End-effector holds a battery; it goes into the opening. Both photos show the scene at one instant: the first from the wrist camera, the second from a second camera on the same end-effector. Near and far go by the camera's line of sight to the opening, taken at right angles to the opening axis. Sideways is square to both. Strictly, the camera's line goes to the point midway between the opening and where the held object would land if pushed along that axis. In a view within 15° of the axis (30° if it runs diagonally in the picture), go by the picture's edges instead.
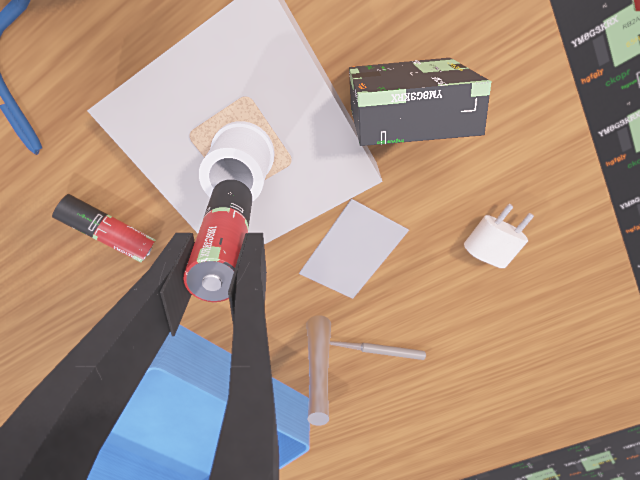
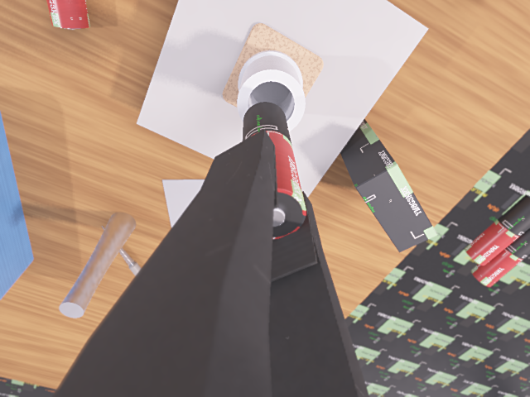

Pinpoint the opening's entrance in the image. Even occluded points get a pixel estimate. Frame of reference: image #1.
[231, 178]
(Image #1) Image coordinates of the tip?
[232, 197]
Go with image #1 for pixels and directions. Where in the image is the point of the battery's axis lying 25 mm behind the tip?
[226, 221]
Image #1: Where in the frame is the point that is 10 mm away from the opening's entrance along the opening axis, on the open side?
[227, 186]
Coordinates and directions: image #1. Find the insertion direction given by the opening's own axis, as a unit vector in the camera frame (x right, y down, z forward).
[0.00, -0.53, 0.85]
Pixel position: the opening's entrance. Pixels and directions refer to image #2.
[271, 105]
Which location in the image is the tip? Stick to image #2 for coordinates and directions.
[264, 122]
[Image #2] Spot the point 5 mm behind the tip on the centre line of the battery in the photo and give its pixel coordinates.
[265, 126]
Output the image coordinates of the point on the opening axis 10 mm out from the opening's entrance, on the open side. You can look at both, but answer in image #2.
[271, 111]
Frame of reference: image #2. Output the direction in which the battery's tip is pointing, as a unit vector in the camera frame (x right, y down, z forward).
[-0.04, -0.59, 0.81]
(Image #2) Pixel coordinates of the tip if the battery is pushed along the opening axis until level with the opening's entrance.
[264, 113]
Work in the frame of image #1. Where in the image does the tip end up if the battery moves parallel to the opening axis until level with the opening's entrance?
[236, 187]
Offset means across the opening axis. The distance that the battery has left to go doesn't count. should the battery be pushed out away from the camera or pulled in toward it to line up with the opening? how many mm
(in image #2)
pulled in toward the camera, 4 mm
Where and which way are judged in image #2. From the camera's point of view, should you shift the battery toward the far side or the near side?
The near side
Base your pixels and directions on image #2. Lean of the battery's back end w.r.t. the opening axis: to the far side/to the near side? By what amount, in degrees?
4 deg to the far side
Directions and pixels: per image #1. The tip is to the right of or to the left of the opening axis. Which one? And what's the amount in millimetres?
4 mm right
